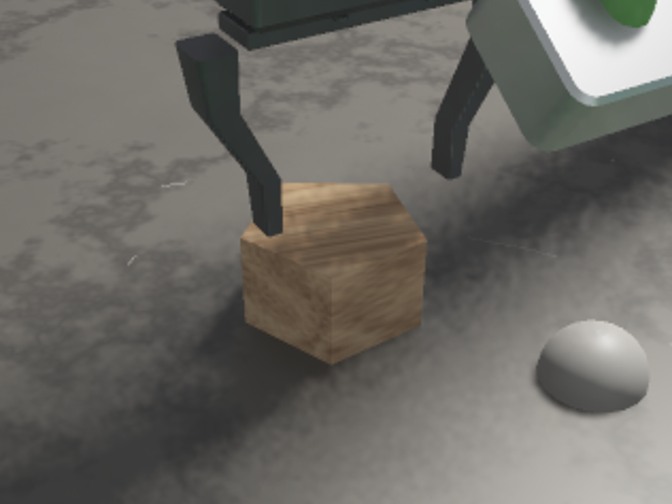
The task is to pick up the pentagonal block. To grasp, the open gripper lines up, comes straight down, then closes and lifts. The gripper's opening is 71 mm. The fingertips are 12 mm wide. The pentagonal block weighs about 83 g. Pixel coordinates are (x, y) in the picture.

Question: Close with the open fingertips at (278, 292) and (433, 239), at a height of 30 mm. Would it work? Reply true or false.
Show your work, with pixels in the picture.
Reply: Way in: clear.
The fingers overlap it by 11 mm from their tips.
Width at the pads: 55 mm
Once gripped, the pads press on it about 20° from head-on.
Weight: about 83 g
Center of mass: (333, 265), 17 mm horizontally from the middle of where it's gripped
The pads can hold that.
Answer: true
